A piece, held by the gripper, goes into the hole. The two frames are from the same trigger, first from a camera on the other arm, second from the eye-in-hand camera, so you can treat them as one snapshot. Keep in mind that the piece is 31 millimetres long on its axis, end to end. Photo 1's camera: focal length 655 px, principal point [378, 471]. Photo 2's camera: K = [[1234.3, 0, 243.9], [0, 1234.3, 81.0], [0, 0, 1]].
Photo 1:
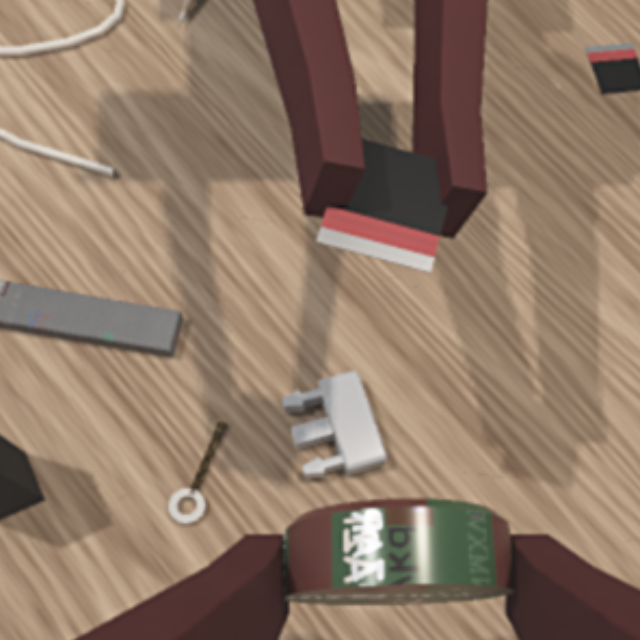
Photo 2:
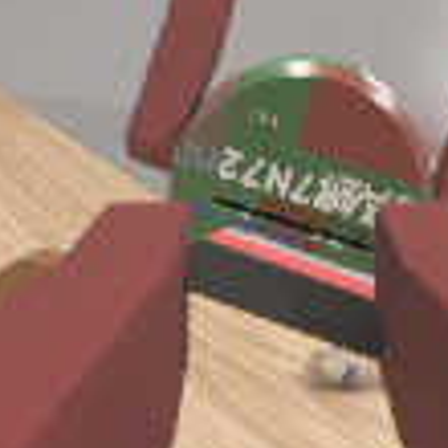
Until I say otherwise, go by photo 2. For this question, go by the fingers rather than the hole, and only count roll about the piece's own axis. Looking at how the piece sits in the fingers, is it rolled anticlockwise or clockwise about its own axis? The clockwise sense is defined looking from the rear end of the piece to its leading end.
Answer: clockwise
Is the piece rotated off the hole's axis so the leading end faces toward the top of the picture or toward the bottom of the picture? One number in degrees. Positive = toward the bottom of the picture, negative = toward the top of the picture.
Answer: +5
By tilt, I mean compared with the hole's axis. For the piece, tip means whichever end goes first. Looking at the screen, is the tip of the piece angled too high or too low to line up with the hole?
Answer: Too low
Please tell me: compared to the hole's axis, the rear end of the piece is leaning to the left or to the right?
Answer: left
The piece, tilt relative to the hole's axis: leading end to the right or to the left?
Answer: right
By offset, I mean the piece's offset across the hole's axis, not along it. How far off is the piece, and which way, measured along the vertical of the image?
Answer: 9.6 mm toward the top
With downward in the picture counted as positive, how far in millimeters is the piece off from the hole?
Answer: -9.6 mm
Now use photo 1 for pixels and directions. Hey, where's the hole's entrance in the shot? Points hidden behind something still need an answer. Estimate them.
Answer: [393, 526]
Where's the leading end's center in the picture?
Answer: [373, 257]
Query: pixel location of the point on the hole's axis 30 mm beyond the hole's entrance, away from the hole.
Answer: [389, 402]
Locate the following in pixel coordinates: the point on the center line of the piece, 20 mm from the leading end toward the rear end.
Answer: [393, 188]
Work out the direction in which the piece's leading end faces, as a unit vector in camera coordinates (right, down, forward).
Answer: [-0.24, 0.93, -0.27]
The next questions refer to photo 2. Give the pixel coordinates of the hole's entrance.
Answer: [291, 225]
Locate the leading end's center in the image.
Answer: [327, 263]
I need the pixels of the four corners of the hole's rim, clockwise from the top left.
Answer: [216, 196], [368, 245], [365, 253], [214, 204]
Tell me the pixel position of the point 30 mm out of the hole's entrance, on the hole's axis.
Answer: [284, 269]
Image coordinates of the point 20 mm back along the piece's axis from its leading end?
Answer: [282, 292]
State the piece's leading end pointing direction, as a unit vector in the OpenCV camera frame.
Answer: [0.32, -0.03, 0.95]
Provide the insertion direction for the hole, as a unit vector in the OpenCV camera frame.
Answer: [0.07, -0.11, 0.99]
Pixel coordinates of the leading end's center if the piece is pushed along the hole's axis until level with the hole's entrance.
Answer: [328, 173]
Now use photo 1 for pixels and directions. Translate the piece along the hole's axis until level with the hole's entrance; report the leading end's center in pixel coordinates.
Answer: [380, 516]
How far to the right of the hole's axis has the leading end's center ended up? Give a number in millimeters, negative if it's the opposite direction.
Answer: -2.7
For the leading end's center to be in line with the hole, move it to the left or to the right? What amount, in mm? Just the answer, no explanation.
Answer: 2.7 mm right
